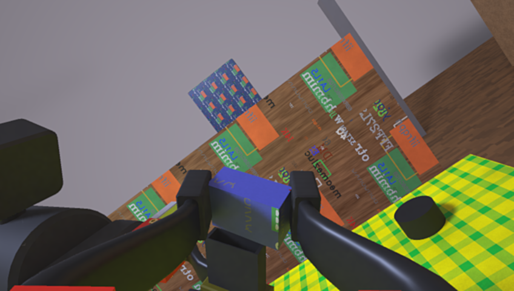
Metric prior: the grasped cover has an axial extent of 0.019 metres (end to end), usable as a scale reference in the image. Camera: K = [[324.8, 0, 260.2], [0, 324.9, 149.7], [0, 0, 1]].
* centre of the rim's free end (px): (234, 239)
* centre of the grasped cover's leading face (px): (251, 227)
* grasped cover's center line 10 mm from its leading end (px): (250, 206)
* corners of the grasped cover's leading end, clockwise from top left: (228, 206), (290, 228), (277, 251), (212, 225)
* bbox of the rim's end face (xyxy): [204, 226, 266, 255]
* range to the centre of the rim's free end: 12.3 cm
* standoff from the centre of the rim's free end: 7.8 mm
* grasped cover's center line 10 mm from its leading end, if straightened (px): (250, 202)
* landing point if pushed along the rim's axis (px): (251, 244)

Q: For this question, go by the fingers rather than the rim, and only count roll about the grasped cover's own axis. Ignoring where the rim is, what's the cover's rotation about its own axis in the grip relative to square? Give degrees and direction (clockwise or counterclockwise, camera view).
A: 26° clockwise

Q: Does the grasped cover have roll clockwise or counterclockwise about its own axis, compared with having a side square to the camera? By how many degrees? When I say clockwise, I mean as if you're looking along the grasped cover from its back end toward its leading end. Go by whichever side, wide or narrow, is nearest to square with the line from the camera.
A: clockwise, 30 degrees

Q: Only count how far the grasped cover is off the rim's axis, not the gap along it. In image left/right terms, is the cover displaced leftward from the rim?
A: No

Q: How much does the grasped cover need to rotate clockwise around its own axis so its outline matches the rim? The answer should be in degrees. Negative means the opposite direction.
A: -2

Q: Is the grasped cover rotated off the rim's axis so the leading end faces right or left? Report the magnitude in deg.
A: right, 1 degree

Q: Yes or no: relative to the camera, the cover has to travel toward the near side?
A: No

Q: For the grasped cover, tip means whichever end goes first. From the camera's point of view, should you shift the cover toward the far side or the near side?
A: The far side

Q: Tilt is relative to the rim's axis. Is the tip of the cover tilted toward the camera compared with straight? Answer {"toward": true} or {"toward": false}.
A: {"toward": false}

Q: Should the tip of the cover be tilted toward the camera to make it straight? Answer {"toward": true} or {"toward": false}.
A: {"toward": true}
